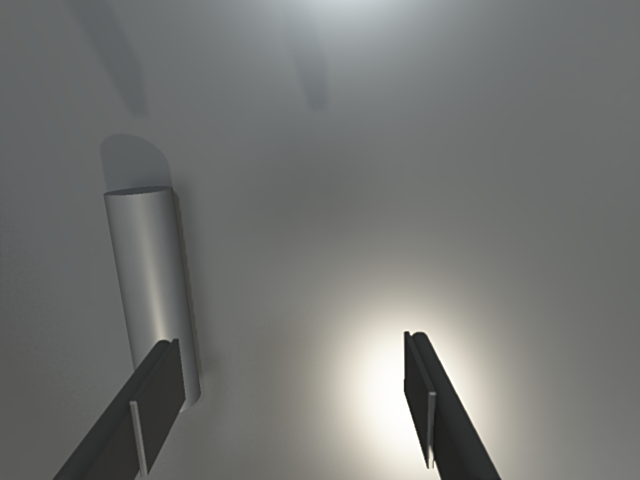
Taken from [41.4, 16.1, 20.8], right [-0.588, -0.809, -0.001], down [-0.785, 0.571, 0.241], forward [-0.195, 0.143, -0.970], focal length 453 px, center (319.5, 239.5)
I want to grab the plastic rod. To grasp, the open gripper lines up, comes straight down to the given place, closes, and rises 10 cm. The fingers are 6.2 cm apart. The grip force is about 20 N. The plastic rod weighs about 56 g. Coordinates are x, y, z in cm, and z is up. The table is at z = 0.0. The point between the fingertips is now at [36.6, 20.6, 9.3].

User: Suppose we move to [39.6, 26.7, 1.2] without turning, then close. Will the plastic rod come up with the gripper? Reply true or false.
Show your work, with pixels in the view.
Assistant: Open fingertips: [89, 301] and [223, 296]
Their height above the table: 1.2 cm
Way in: clear.
The fingers overlap it by 1.6 cm from their tips.
Width at the pads: 2.8 cm
Once gripped, the pads press on it head-on.
Weight: about 56 g
Center of mass: [155, 300], 0.0 cm horizontally from the middle of where it's gripped
The pads can hold that.
Answer: true

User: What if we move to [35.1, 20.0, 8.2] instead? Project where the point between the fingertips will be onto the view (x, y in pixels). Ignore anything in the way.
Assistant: [338, 372]

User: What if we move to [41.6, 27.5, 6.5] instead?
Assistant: [47, 324]

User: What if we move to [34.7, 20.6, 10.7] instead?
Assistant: [331, 446]

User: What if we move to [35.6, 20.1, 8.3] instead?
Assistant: [327, 364]

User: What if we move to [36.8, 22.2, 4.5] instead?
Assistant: [263, 319]

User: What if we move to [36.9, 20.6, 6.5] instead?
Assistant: [292, 316]

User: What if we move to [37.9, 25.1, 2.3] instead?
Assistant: [201, 317]

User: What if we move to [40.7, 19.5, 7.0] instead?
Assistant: [245, 213]
